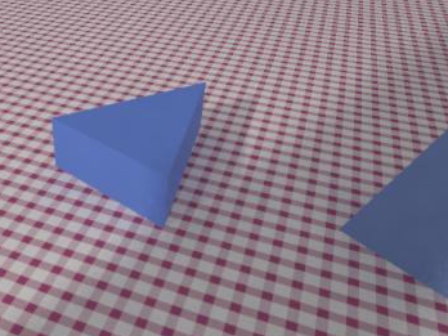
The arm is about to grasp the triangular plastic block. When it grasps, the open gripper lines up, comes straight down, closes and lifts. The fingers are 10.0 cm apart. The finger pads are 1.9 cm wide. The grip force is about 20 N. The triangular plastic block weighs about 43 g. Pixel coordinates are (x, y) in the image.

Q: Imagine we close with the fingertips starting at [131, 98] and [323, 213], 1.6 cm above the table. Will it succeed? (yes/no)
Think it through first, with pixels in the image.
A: Way in: clear.
The fingers overlap it by 0.8 cm from their tips.
Width at the pads: 2.7 cm
Once gripped, the pads press on it about 25° from head-on.
Weight: about 43 g
Center of mass: [142, 145], 1.7 cm horizontally from the middle of where it's gripped
The pads can hold that.
Answer: yes
